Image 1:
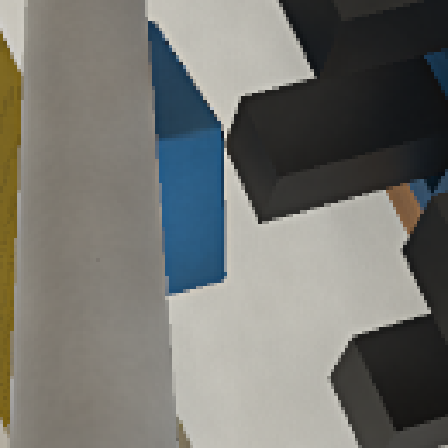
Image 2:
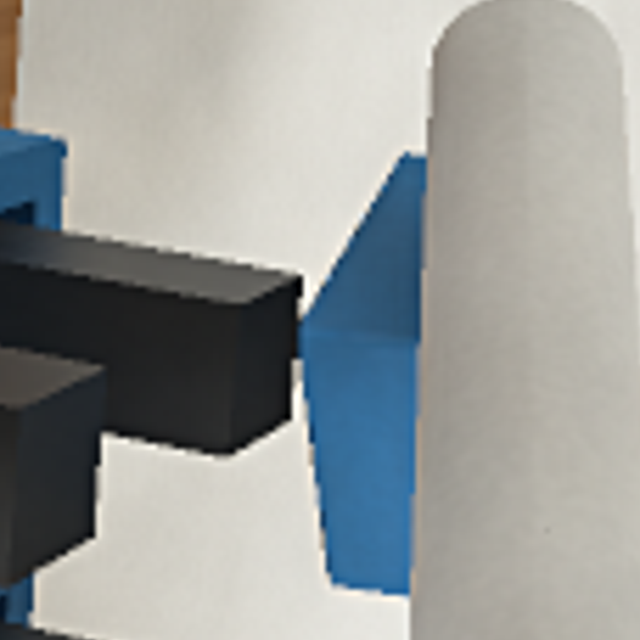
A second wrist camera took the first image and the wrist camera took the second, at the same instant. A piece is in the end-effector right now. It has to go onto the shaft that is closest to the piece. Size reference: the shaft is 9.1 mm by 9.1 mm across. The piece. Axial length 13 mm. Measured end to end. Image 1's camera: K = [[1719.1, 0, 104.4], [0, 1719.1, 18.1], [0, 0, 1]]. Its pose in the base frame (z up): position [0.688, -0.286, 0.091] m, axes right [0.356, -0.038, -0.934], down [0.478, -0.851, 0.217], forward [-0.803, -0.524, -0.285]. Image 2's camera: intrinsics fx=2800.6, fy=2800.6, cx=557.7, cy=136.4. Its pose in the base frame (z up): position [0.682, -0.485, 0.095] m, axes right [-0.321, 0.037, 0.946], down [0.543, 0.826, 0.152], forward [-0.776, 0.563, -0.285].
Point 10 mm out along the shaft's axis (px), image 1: (153, 186)
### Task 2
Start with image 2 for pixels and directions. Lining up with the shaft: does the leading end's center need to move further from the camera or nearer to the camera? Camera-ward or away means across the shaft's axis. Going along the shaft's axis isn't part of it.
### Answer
Nearer
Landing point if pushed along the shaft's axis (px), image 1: (238, 135)
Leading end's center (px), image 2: (366, 365)
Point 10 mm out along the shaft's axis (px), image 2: (427, 395)
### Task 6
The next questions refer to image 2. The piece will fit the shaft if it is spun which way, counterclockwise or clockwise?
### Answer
clockwise
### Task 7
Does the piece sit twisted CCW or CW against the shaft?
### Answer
It sits twisted 23° CCW.
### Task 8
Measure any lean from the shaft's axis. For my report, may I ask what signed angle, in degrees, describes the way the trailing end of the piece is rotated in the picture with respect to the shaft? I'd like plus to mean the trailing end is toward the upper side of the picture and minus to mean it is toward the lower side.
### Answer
+3°
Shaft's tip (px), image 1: (250, 160)
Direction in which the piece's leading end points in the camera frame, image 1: [0.95, -0.22, 0.23]
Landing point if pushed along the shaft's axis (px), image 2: (287, 350)
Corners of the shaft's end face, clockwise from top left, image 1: (241, 96), (278, 177), (259, 223), (224, 145)
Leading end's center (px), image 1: (189, 148)
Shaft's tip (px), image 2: (266, 364)
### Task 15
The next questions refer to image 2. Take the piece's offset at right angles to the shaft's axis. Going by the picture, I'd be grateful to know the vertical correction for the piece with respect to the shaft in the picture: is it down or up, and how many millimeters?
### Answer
Down, 1.0 mm
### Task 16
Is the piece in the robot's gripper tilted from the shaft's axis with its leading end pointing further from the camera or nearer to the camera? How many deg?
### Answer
Nearer, 1°
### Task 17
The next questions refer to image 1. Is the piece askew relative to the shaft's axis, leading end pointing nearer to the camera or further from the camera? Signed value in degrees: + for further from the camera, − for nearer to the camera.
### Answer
-3
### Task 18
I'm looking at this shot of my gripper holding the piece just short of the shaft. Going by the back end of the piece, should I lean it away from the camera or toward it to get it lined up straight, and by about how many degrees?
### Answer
Toward the camera, 3°
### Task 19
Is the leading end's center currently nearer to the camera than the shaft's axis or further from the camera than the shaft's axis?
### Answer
Further
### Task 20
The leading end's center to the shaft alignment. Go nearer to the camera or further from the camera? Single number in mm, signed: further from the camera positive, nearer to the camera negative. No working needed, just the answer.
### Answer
-1.5
